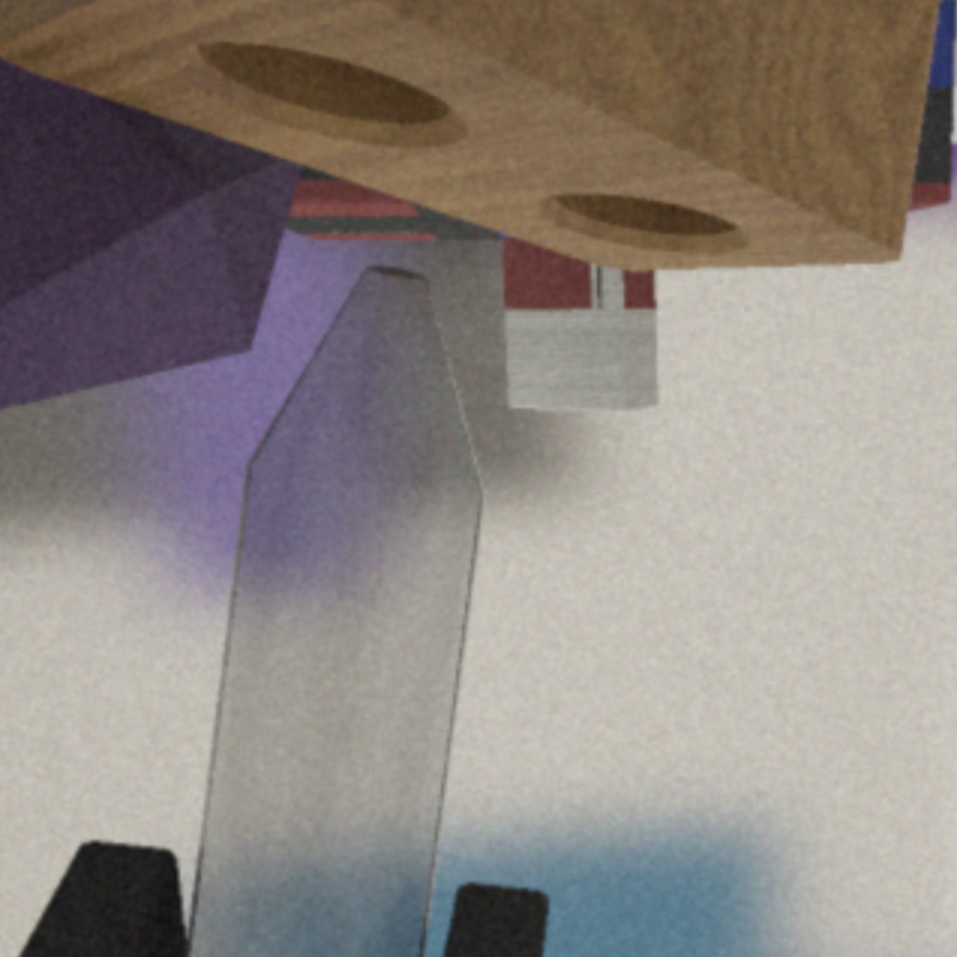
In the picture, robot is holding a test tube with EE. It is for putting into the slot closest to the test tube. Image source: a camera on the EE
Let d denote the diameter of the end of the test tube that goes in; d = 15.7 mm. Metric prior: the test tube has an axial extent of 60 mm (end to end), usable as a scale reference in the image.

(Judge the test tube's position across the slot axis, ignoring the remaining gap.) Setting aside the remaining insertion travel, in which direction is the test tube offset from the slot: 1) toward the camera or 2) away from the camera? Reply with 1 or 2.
1

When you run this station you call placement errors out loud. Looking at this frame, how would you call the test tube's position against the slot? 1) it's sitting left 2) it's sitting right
2
